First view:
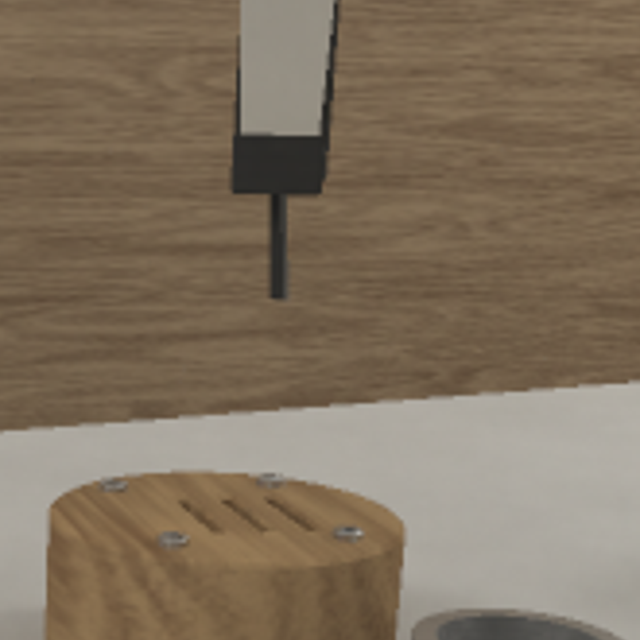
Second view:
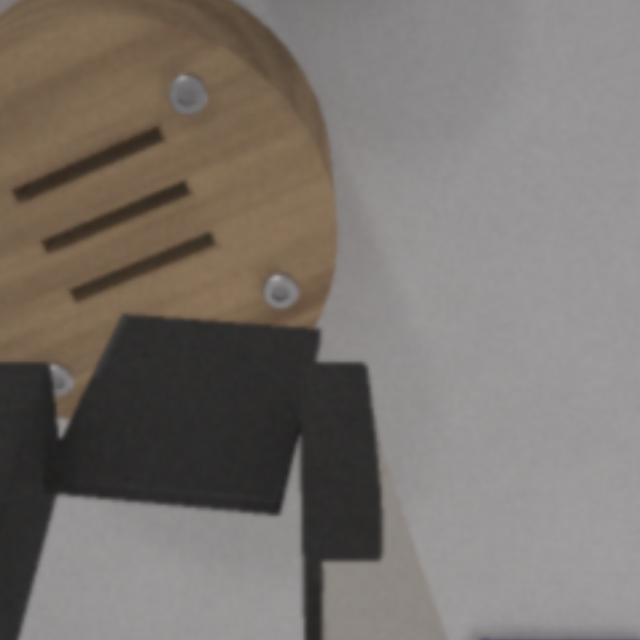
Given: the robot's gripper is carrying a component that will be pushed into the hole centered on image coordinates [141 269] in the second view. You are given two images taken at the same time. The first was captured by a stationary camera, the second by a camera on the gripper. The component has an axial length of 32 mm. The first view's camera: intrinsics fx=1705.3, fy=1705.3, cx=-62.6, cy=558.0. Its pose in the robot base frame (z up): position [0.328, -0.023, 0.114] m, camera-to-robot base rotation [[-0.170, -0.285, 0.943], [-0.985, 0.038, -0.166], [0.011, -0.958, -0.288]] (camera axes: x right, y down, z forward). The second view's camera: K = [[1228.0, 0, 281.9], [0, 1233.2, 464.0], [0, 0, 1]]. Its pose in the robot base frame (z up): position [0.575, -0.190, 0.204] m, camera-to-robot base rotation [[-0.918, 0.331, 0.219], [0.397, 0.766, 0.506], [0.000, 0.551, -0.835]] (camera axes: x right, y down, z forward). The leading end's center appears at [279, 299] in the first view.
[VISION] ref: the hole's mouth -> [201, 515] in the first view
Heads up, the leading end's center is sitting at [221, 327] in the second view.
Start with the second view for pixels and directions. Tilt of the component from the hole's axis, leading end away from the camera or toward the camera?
Toward
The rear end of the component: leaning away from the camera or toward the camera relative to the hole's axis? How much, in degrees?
Away, 6 degrees
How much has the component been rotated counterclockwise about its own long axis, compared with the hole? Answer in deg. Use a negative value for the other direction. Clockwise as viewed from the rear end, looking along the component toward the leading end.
-23
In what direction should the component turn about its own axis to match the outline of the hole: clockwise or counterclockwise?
Counterclockwise
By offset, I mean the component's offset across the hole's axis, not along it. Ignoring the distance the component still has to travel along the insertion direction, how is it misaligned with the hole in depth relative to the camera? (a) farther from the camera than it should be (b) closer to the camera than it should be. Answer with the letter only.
b
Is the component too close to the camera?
Yes.
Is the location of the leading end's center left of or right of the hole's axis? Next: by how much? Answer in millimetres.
Right, 11.8 mm
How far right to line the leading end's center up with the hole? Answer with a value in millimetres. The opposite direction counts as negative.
-11.8
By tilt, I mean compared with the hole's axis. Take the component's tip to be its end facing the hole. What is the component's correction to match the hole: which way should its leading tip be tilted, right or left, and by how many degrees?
Left, 8 degrees
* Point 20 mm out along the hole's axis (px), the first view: [207, 411]
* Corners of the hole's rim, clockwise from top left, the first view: [176, 499], [188, 499], [229, 532], [216, 533]
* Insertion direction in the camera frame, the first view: [-0.01, 0.96, 0.29]
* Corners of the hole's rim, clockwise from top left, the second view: [67, 291], [209, 233], [216, 246], [75, 304]
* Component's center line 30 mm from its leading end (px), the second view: [164, 485]
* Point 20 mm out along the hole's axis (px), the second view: [127, 329]
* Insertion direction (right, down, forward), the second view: [0.00, -0.55, 0.83]
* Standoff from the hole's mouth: 43.2 mm
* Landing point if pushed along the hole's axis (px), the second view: [233, 193]
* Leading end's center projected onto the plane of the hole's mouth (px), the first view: [262, 540]
